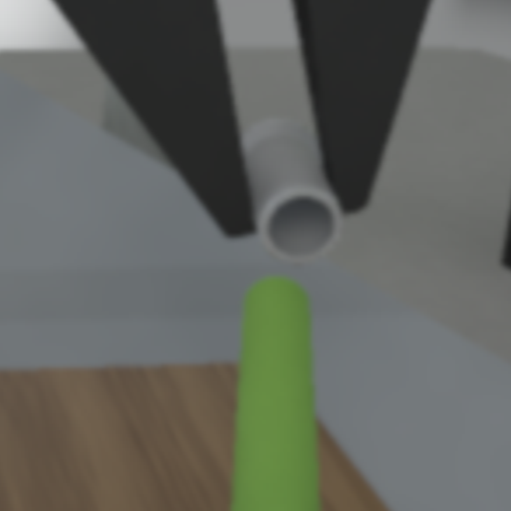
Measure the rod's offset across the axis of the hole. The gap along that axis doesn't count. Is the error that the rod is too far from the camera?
Yes
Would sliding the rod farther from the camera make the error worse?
Yes
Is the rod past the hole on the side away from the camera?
Yes
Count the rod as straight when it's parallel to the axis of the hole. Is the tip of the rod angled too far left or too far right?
Too far right
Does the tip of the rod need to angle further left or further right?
Further left
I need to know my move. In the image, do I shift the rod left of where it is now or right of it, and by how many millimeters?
Right of it, 7 mm
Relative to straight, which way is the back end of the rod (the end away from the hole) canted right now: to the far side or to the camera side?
Camera side
